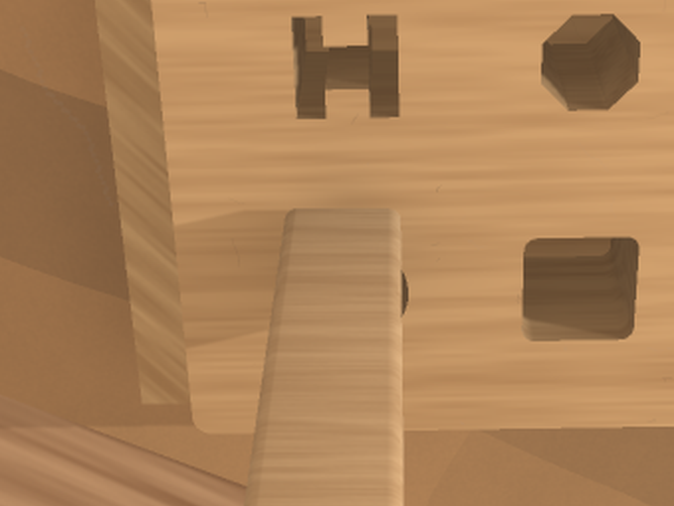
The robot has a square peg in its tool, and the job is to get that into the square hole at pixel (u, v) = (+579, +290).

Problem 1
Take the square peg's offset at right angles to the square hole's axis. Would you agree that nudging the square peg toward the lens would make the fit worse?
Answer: Yes
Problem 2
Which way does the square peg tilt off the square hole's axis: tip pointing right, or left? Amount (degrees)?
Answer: 0 degrees
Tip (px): (343, 261)
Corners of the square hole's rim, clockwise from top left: (524, 238), (640, 236), (633, 339), (521, 341)
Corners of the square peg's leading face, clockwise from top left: (284, 208), (400, 208), (399, 313), (287, 312)
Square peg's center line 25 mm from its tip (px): (337, 352)
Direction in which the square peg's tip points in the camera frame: [0.00, -0.53, 0.85]
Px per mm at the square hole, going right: 7.5
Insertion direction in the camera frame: [0.00, -0.53, 0.85]
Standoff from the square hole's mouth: 3.0 mm
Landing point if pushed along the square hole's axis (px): (343, 252)
